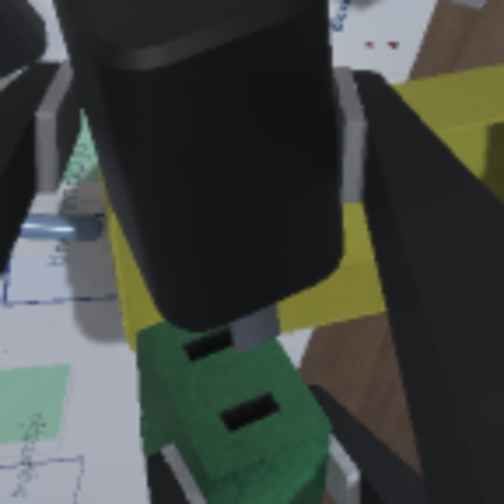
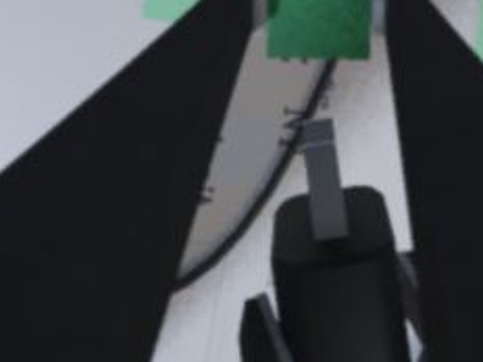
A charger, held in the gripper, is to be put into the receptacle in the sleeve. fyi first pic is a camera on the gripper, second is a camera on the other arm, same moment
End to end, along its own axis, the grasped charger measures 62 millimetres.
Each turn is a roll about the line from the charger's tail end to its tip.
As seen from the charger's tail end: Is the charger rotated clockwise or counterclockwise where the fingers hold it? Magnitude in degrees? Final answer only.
counterclockwise, 24 deg
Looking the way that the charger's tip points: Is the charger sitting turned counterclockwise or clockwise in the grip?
counterclockwise
